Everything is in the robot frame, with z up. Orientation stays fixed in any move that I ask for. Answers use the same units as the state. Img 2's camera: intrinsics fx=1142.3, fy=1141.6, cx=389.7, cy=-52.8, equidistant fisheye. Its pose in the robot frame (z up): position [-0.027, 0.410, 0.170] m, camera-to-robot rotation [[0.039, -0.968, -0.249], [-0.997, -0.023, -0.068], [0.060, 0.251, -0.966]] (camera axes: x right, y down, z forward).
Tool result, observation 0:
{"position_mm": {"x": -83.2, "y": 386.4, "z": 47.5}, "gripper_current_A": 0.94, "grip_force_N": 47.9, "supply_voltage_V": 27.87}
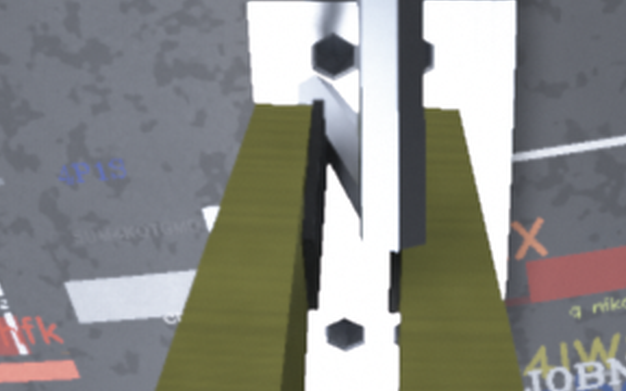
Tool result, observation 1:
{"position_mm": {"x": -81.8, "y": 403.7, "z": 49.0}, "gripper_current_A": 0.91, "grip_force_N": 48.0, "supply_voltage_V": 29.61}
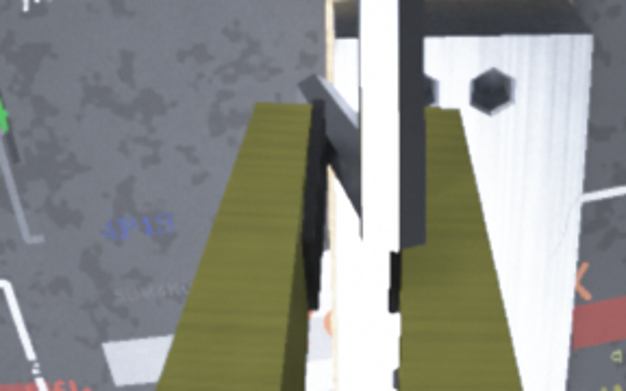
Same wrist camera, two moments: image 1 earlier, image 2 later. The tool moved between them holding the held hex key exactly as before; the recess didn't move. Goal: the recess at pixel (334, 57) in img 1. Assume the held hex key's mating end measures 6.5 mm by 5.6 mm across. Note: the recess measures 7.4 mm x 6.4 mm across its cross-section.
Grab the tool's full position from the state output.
{"x": -81.8, "y": 403.7, "z": 49.0}

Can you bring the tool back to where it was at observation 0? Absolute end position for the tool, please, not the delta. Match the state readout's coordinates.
{"x": -83.2, "y": 386.4, "z": 47.5}
